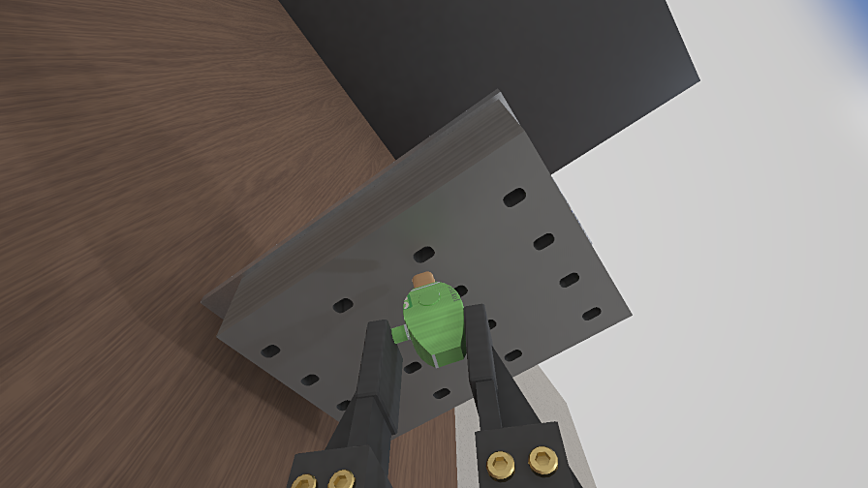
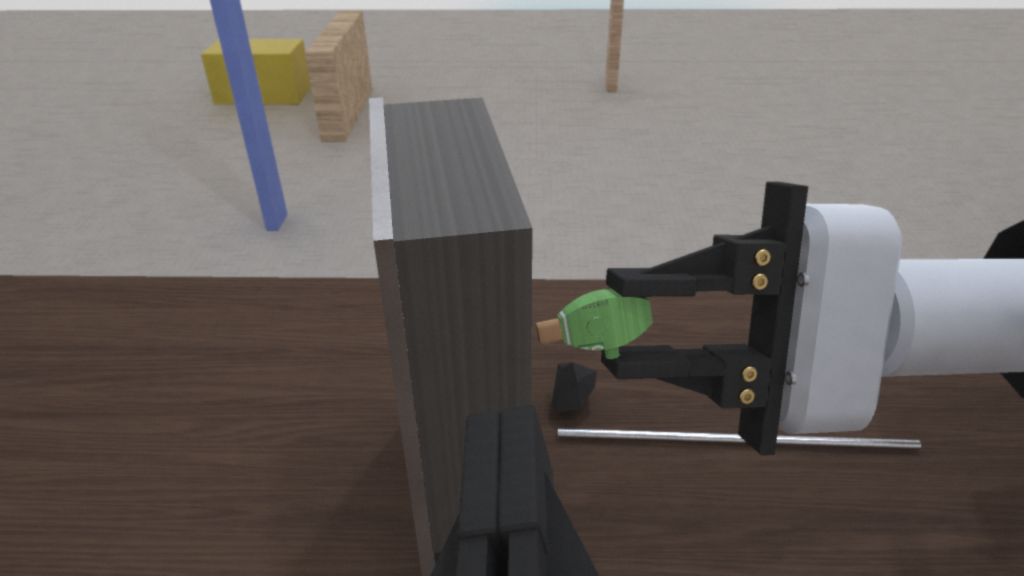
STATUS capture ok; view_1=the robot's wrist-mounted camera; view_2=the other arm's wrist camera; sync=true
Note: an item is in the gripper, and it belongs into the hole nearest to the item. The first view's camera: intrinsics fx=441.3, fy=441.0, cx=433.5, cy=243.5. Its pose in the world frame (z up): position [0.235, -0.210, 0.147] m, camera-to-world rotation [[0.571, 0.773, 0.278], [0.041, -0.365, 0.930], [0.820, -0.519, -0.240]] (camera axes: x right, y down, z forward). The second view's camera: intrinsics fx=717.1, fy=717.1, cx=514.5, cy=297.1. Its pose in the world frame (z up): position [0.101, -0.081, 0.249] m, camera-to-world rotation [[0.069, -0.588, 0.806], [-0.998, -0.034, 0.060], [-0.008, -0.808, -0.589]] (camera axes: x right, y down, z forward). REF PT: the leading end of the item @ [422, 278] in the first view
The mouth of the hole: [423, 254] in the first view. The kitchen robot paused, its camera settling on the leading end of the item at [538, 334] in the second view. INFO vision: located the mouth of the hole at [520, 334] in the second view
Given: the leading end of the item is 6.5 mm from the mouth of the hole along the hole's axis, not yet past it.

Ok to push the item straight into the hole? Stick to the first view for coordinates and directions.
No. Swing the item's back end 6.2° left and 2.1° away from the camera, pivoting on its tip. Roll it 21.9° counterclockwise, as seen from its back end. Move the item 1.5 mm right and 5.1 mm toward the camera. Then slide it straight in.

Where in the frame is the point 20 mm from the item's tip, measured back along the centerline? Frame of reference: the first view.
[434, 315]

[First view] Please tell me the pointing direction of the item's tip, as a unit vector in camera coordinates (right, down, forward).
[-0.20, -0.49, 0.85]

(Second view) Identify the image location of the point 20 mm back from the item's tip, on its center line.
[597, 320]

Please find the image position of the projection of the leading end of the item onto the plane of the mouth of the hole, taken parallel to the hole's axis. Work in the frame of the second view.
[518, 336]

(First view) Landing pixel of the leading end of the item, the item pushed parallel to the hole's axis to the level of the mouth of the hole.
[421, 267]
